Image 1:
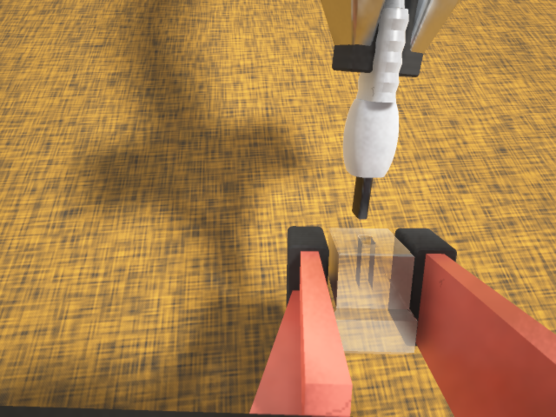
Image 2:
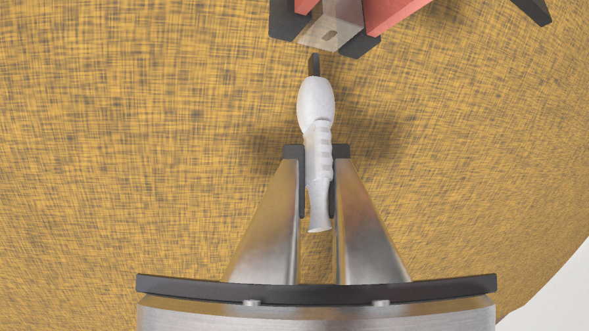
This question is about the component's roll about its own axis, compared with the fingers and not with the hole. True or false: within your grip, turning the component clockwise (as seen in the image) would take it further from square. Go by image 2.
True

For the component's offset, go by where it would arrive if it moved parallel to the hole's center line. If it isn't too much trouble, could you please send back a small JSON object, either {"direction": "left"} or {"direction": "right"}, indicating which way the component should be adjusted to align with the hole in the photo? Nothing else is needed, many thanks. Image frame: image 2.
{"direction": "right"}

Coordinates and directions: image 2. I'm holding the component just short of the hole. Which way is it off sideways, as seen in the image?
Left.

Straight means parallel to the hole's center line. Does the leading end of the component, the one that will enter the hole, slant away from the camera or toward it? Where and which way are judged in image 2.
away

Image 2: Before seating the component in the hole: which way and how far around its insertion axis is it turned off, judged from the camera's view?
counterclockwise 8°

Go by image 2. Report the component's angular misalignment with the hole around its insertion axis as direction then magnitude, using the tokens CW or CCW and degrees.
CCW 8

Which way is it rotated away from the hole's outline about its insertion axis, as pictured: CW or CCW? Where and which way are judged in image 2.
CCW

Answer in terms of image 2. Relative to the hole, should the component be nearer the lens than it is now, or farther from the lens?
Nearer

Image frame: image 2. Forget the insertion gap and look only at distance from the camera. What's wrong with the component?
Too far from the camera.

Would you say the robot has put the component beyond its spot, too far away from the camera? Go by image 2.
Yes
